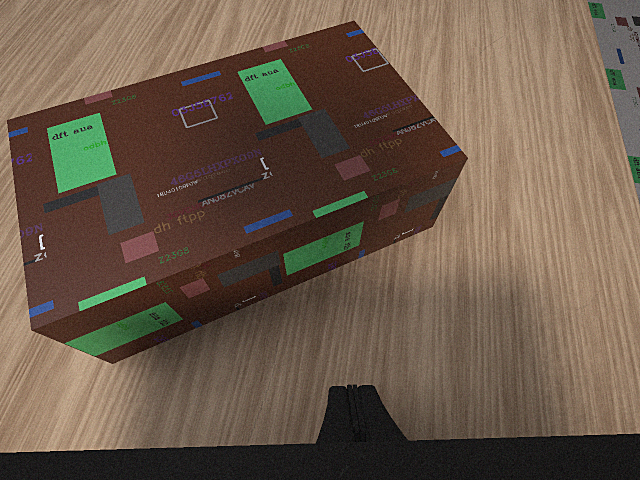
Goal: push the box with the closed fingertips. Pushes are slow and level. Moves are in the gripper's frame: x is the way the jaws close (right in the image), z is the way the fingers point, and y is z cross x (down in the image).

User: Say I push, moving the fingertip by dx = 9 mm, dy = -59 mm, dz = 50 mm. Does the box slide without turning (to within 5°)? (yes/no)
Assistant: no

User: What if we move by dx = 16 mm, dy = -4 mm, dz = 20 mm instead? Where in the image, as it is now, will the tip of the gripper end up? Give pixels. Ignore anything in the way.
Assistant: (393, 346)

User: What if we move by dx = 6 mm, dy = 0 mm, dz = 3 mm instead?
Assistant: (369, 389)

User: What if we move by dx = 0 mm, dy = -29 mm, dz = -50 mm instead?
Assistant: (386, 418)
